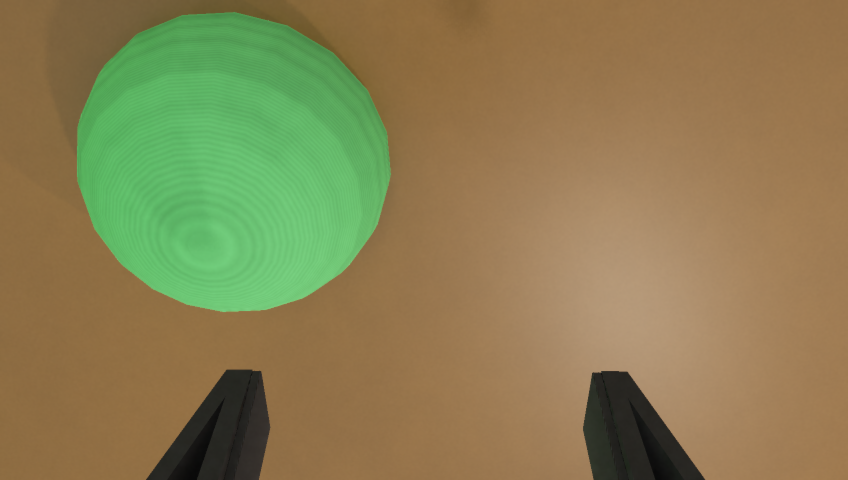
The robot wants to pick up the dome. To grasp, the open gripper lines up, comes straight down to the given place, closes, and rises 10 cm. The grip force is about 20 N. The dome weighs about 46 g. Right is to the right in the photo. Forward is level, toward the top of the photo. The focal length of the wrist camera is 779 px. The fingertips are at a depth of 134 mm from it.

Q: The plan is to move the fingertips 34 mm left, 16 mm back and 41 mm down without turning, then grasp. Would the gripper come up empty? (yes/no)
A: yes
